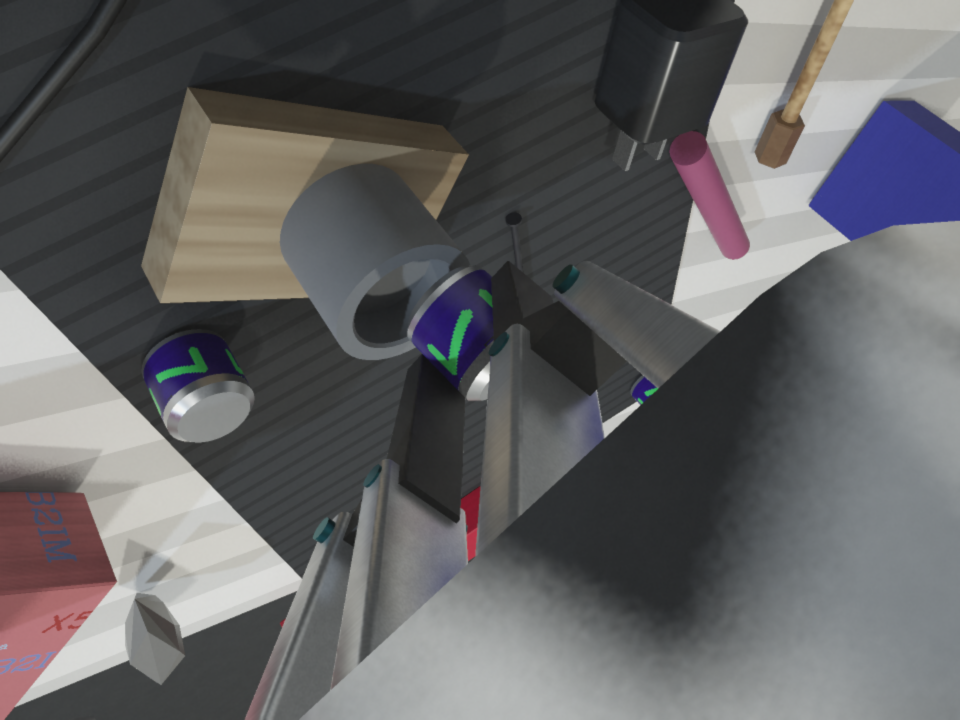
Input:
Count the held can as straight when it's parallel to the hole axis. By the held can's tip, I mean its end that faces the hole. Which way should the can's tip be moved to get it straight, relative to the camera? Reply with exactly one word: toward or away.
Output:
away

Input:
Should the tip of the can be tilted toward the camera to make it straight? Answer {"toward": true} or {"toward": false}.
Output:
{"toward": false}

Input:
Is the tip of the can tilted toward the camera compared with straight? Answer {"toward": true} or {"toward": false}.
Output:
{"toward": true}

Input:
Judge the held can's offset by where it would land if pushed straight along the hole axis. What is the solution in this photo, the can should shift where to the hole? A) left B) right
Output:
A

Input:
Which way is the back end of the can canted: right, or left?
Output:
It's canted right.
